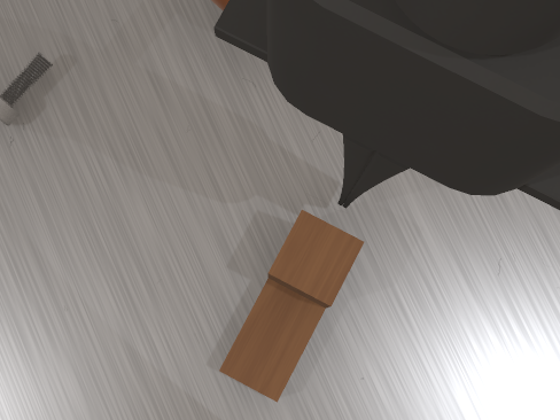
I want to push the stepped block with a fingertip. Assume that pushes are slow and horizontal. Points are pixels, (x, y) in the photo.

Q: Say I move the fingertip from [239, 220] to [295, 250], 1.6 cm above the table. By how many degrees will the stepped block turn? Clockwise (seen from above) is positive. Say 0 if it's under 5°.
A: 8

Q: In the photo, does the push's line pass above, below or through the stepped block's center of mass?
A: Above it

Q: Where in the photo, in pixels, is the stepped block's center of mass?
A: [298, 290]

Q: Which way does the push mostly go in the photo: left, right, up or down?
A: right
